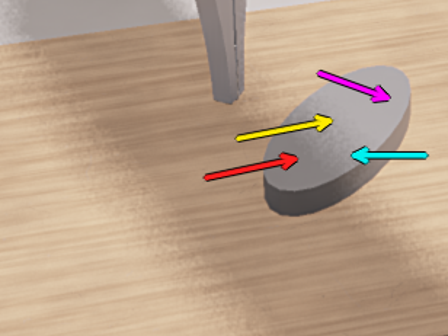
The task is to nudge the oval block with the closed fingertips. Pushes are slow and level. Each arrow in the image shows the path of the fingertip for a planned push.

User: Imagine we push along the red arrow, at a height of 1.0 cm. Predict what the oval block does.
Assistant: It slides, and turns counterclockwise by about 10° (seen from above).
